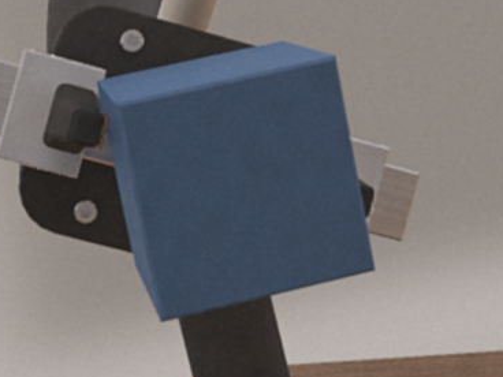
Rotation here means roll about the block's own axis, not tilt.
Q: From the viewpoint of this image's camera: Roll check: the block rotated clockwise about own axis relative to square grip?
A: no
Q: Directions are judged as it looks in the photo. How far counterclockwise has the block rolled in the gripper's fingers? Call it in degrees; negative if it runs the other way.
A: 27
